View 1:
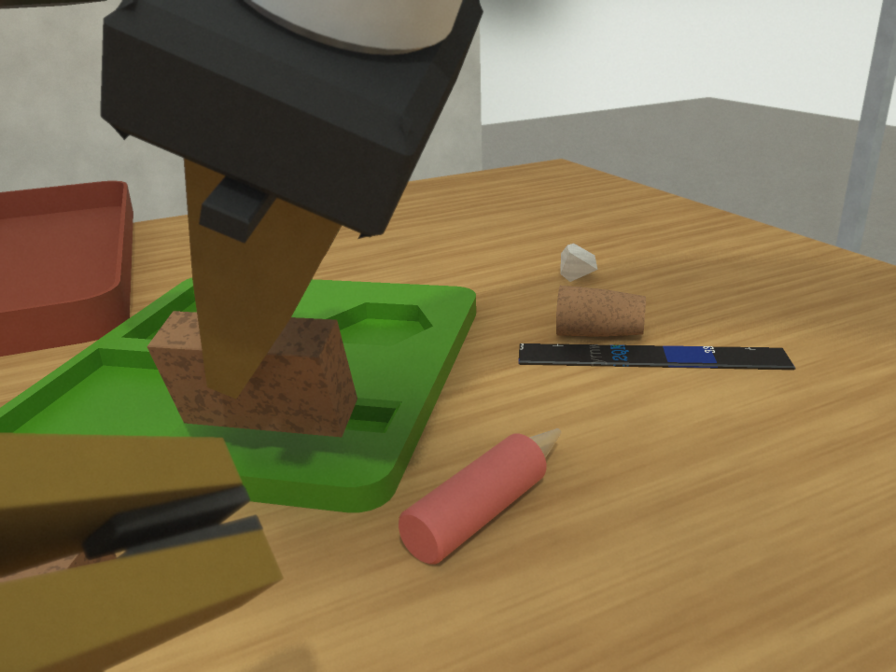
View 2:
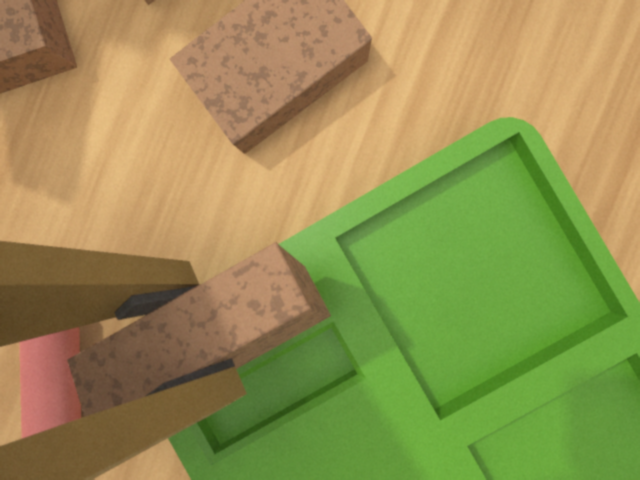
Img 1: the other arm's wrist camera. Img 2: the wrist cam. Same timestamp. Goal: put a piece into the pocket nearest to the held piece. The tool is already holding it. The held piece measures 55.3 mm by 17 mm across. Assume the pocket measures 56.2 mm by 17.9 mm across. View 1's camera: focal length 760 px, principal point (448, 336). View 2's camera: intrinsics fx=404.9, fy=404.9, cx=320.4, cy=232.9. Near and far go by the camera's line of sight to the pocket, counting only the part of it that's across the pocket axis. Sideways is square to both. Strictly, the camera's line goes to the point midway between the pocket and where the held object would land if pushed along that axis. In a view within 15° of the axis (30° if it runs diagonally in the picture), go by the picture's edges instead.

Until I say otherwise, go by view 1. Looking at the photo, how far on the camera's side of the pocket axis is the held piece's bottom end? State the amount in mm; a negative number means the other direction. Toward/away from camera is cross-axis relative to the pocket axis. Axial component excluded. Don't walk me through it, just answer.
19.2

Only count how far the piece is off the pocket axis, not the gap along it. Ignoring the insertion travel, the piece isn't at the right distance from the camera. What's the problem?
It's too close to the camera.

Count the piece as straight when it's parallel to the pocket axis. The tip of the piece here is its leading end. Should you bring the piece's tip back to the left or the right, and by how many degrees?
The left, 8°

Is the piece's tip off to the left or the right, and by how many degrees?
The right, 8°

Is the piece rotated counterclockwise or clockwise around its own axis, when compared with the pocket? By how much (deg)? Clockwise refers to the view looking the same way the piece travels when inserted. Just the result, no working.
0 degrees

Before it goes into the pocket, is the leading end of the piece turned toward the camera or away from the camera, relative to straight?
away

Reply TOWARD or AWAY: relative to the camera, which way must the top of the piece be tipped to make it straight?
AWAY
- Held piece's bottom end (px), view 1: (271, 411)
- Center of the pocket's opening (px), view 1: (314, 409)
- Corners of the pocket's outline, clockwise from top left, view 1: (254, 392), (395, 403), (381, 429), (232, 416)
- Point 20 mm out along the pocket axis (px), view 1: (308, 361)
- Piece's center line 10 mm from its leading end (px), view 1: (263, 390)
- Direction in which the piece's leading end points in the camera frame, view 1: [0.11, 0.75, 0.65]
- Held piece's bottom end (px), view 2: (238, 335)
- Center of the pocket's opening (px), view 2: (271, 393)
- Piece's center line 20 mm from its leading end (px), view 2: (211, 335)
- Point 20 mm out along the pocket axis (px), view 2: (260, 421)
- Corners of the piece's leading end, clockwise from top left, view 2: (150, 353), (305, 266), (331, 316), (170, 406)
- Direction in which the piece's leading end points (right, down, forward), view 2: [0.16, 0.24, 0.96]
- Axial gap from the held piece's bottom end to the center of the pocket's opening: 12.9 mm
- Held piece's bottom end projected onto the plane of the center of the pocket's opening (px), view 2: (248, 325)
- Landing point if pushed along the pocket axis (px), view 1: (276, 444)

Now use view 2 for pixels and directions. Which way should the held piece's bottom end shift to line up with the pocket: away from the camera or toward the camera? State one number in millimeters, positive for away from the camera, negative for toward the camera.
15.4

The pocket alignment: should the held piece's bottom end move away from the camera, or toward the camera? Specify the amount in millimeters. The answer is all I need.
Away, 15.4 mm

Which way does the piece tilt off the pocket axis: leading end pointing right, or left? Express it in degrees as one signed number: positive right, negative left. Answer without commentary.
13

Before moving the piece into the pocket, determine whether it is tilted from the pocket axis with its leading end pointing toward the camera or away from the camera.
Away

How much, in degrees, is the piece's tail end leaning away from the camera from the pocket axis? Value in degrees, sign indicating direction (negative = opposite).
-9
